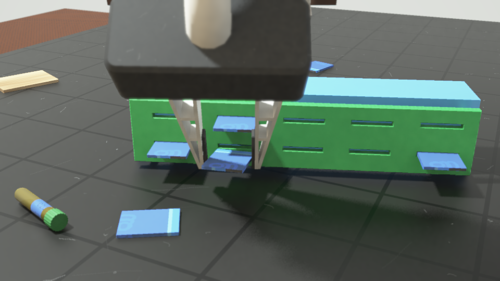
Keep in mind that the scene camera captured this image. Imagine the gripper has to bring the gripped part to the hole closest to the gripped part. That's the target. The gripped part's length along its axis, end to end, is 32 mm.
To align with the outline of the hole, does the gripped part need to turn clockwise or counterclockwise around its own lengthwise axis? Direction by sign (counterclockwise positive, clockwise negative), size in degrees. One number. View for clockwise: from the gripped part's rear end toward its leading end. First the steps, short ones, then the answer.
Across its leading end, its midline runs from x=217, y=150 to x=255, y=154
Matched to the hole, that would run from x=217, y=150 to x=255, y=154
So it's rolled about 0°
Answer: 0

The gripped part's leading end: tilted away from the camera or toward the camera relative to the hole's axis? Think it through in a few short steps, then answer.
If it were straight, the gripped part would be seen about 26° from end-on
It's seen about 23° from end-on
Its rear end leans 26 - 23 = 3° toward the camera, so its leading end points away from the camera
Answer: Away

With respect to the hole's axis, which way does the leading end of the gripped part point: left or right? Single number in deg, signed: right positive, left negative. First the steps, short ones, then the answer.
Leading end at x=236, y=152
30 mm back along its center line: x=222, y=168
If it were straight, that would be at x=229, y=174
The difference has a component of 8.4 px left
At about 1.77 px/mm, that's 8.4 / 1.77 = 4.7 mm
Its rear end leans asin(4.7 / 30) = 9° that way, so its leading end points right
Answer: 9

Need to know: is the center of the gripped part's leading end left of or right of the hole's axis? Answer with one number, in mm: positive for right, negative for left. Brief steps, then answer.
Leading end at x=236, y=152, hole at x=237, y=146
Gap along the axis ≈ 7.9 mm
Pushed straight in, it lands at x=237, y=147
Its miss has a component of 0.1 px right
Scale that way ≈ 1.59 px/mm
Offset = 0.1 / 1.59 = 0.1 mm
Answer: 0.1

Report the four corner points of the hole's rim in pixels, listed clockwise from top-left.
x=218, y=144, x=257, y=145, x=257, y=149, x=218, y=147

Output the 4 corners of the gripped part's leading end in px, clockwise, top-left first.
x=217, y=148, x=255, y=152, x=255, y=155, x=217, y=152

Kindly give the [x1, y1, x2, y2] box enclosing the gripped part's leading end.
[217, 148, 255, 155]
